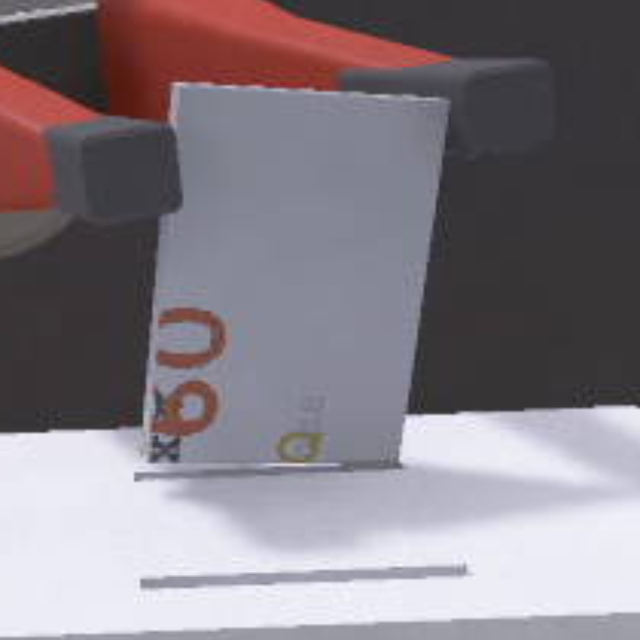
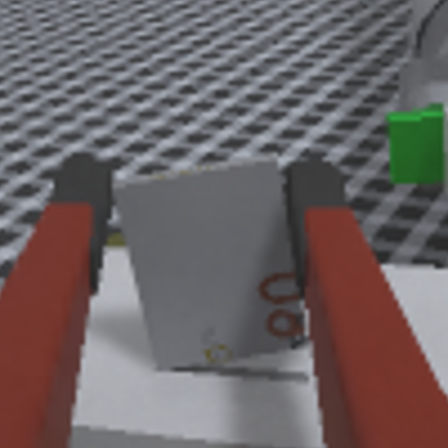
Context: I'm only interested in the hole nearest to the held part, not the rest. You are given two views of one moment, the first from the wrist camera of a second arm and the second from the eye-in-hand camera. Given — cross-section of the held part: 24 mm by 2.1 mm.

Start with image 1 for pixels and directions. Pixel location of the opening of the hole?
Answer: (268, 471)
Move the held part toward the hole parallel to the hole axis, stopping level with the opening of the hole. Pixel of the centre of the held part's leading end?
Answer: (271, 476)
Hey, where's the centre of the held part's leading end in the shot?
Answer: (271, 460)
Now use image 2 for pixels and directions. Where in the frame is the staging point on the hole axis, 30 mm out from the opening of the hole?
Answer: (219, 196)
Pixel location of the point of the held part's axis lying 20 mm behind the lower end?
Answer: (209, 243)
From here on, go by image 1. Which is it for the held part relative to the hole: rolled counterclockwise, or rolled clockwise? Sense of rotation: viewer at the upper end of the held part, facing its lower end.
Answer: counterclockwise
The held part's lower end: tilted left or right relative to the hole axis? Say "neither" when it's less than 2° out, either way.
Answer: left
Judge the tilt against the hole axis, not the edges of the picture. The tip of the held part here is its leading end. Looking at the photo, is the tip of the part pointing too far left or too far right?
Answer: It's pointing too far left.
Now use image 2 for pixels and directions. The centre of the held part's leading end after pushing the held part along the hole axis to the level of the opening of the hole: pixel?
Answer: (233, 364)
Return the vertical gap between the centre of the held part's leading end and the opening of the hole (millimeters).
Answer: 1.6 mm
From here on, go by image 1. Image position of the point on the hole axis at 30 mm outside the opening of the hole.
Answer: (264, 133)
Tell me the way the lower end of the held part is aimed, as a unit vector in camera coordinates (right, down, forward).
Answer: [-0.07, 0.94, 0.32]
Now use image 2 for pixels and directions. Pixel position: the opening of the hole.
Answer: (231, 371)
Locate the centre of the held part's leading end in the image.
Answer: (233, 356)
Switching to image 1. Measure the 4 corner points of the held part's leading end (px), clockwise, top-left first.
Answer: (140, 457), (389, 457), (398, 463), (146, 463)
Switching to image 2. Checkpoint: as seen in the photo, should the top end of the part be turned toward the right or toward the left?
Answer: right
